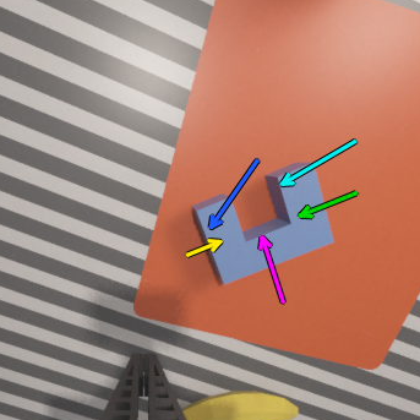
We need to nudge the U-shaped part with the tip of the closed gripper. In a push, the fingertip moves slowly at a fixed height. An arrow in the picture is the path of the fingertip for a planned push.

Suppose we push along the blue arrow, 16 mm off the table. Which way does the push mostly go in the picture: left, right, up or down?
down

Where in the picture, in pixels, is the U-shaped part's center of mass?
(261, 228)

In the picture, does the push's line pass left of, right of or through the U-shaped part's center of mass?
Left of it

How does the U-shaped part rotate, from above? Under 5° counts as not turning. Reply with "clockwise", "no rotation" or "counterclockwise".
counterclockwise
